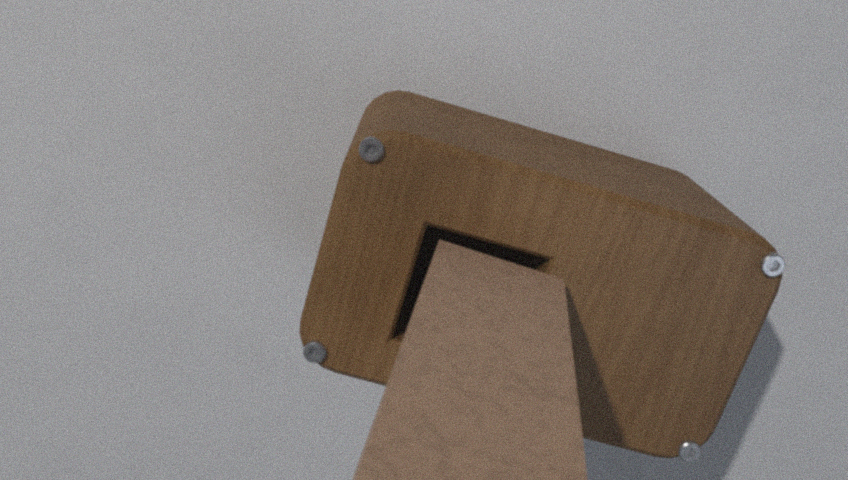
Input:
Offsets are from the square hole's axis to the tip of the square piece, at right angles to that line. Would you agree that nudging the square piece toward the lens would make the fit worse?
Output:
No
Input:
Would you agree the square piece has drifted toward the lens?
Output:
No
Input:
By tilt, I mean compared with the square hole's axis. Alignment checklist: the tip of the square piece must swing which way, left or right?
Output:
left
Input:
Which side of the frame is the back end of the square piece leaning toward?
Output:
Left
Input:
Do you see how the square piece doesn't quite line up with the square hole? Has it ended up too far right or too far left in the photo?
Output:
It's ended up too far right.
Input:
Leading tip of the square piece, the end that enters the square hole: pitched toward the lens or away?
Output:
Away
